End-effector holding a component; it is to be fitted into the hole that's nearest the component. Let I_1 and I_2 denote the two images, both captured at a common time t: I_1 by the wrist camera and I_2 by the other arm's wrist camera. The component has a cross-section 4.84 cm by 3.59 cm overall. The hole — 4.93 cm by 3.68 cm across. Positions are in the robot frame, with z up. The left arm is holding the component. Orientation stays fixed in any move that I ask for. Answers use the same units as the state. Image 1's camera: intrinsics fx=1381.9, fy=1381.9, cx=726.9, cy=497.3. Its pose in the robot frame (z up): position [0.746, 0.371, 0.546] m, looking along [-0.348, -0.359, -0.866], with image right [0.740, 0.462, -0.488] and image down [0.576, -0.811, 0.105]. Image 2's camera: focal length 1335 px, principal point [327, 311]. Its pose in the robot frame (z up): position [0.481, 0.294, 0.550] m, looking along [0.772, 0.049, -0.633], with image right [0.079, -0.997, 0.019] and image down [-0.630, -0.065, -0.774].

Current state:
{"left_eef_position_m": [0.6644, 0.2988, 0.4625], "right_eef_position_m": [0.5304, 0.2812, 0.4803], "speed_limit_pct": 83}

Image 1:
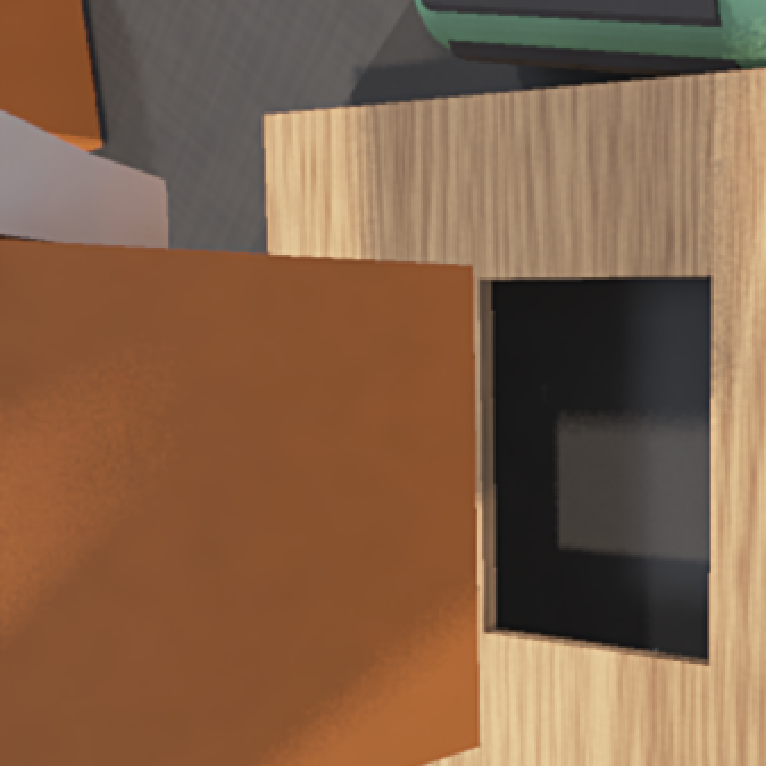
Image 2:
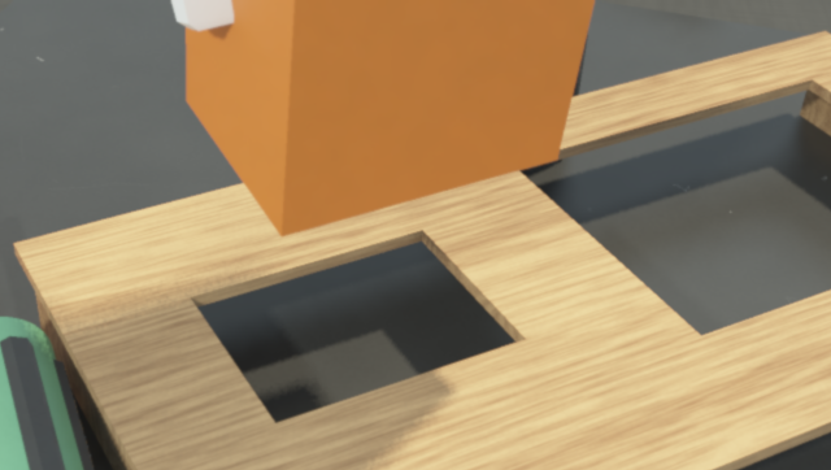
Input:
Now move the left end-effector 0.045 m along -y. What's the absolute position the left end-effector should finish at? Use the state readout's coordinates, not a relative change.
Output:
[0.6644, 0.2538, 0.4625]
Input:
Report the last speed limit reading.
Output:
83%
